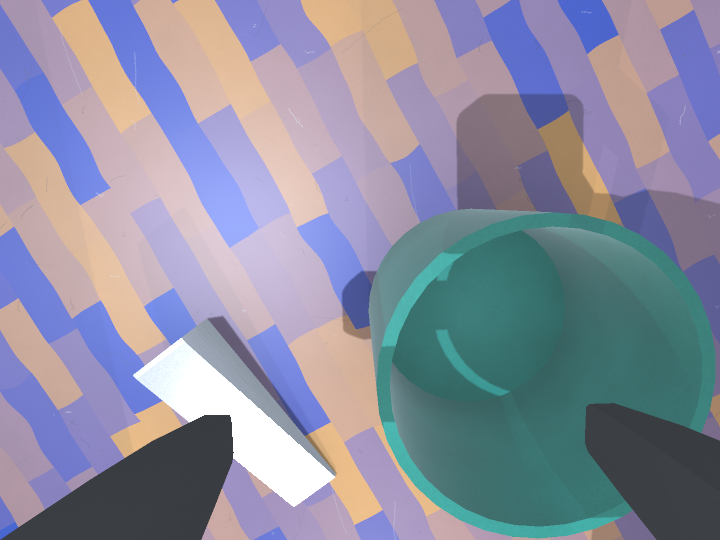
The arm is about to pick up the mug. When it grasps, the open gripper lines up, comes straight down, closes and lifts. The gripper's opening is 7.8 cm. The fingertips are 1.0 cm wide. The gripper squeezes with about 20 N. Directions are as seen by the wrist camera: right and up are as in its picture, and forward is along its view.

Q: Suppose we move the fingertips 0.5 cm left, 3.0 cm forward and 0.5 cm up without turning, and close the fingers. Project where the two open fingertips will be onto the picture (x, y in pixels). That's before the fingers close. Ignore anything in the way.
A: [244, 381] and [520, 373]

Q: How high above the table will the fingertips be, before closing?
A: 7.5 cm

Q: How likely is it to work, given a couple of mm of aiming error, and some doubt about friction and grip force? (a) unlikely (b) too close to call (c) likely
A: c

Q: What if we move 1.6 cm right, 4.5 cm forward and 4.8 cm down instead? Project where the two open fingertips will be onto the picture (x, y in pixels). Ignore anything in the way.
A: [320, 537] and [568, 530]

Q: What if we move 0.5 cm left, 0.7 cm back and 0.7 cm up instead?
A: [200, 411] and [577, 400]

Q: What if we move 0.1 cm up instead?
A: [232, 429] and [585, 419]

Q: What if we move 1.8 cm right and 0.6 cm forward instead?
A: [315, 425] and [648, 416]

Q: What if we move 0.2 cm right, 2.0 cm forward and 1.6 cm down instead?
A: [261, 471] and [558, 463]

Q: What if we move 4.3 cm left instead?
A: [36, 435] and [389, 424]
